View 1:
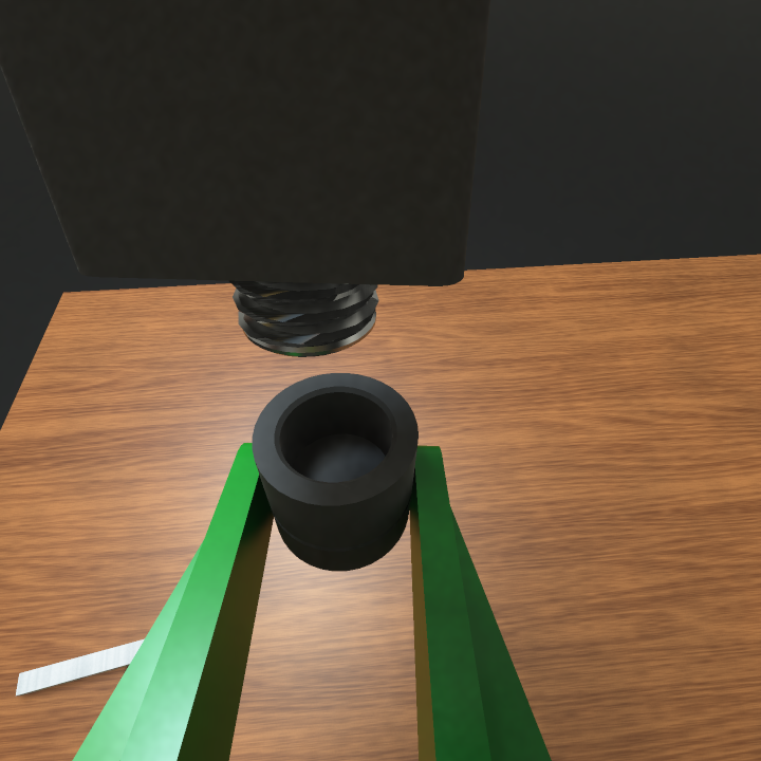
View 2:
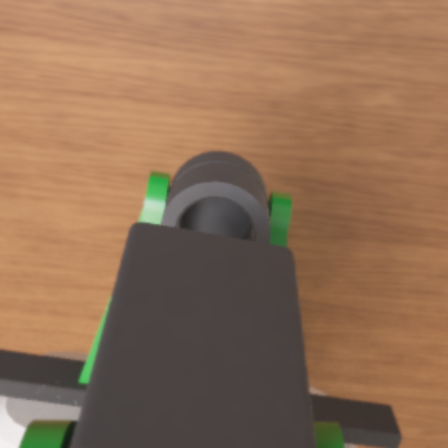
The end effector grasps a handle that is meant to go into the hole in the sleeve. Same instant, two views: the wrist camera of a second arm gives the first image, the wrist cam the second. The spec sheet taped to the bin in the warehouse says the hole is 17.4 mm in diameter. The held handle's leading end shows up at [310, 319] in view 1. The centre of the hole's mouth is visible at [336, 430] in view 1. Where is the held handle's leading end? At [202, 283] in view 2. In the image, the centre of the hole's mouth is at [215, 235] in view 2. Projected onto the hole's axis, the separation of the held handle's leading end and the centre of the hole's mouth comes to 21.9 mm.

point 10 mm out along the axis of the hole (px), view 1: [331, 385]
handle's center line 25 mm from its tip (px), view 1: [283, 49]
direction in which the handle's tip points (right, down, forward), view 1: [-0.02, 0.77, 0.64]
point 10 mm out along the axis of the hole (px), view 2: [213, 254]
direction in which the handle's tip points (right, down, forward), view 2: [-0.01, -0.45, 0.89]
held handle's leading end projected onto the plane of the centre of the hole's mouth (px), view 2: [207, 237]
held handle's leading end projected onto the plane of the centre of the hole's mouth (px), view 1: [325, 434]

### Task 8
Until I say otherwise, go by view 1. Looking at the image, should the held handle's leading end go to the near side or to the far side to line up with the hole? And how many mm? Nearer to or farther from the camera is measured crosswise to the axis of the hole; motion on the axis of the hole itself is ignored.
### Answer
far side, 0.6 mm

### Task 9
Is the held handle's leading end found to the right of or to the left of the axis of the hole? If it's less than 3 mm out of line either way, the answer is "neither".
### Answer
neither

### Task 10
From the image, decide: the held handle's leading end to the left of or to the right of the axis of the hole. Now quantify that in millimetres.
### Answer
left, 1.8 mm

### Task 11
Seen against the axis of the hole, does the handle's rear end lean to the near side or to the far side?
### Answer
far side

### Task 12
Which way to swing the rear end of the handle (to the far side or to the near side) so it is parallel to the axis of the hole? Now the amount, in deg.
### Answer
near side, 6 deg

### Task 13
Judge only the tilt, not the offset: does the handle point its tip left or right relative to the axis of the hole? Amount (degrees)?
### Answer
left, 1 deg

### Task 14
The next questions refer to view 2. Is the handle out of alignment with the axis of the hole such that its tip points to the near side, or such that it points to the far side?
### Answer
far side

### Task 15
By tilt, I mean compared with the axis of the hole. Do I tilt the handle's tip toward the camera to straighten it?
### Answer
Yes.
